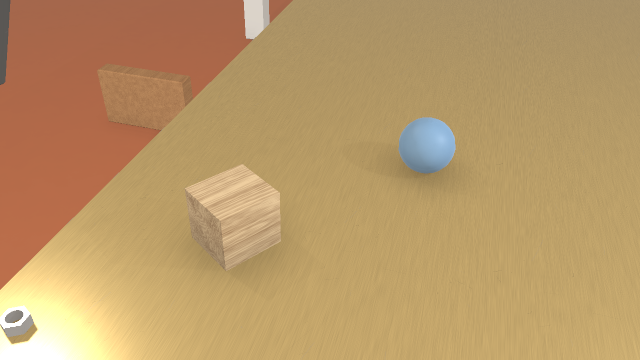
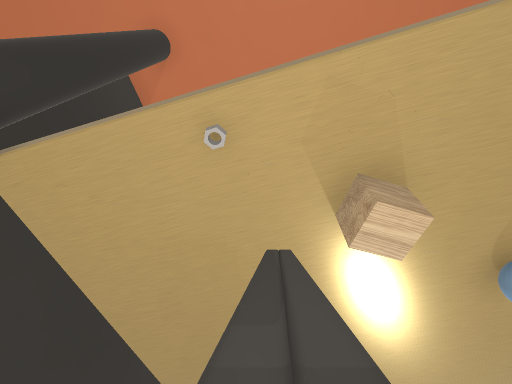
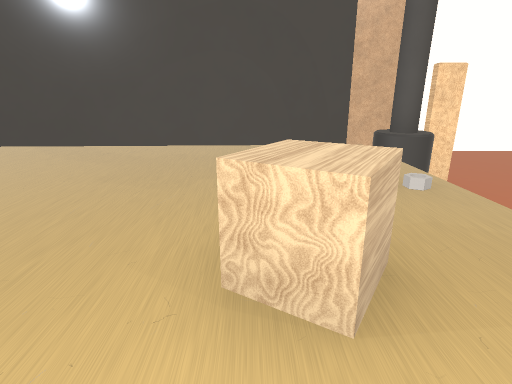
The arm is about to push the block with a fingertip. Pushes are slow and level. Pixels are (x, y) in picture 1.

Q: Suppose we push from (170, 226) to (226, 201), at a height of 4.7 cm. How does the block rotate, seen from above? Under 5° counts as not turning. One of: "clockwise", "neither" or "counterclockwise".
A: neither
